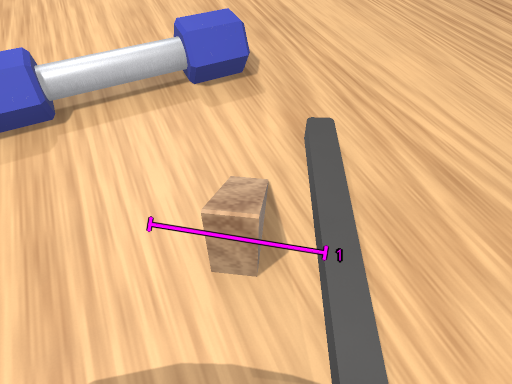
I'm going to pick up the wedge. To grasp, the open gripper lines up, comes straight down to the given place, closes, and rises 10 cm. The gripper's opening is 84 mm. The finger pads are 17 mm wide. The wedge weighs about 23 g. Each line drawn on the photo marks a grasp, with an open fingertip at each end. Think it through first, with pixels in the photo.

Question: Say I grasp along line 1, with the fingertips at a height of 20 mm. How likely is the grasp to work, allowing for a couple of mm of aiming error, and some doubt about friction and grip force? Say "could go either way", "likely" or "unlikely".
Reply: Open fingertips: [150, 224] and [325, 252]
Way in: clear.
The fingers overlap it by 29 mm from their tips.
Width at the pads: 23 mm
Once gripped, the pads press on it head-on.
Weight: about 23 g
Center of mass: [239, 218], 16 mm horizontally from the middle of where it's gripped
The pads can hold that.
Answer: likely
